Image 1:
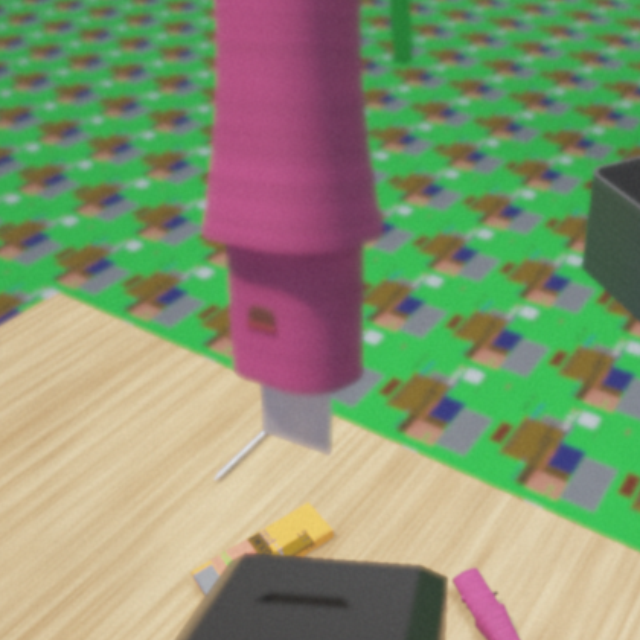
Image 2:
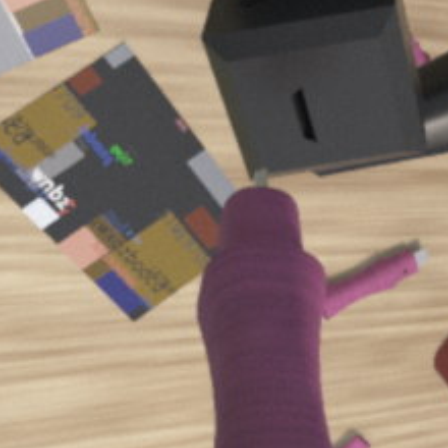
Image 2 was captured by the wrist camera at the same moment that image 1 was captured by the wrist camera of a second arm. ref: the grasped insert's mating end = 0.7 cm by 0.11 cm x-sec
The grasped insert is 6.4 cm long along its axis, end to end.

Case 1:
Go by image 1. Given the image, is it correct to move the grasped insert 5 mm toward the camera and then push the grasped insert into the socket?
Not yet. Swing the grasped insert's tail end 8° away from the camera, pivoting on its tip. Roll it 26° counterclockwise, as seen from its tail end. Then make that move, and guide it straight in.
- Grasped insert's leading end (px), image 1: (300, 441)
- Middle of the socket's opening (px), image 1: (304, 600)
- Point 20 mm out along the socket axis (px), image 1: (302, 349)
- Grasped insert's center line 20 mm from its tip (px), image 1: (293, 190)
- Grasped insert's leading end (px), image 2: (255, 193)
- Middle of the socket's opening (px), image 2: (303, 116)
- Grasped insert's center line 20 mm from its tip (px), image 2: (263, 317)
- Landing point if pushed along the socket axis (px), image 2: (264, 134)
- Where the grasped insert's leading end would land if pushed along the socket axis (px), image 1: (301, 567)
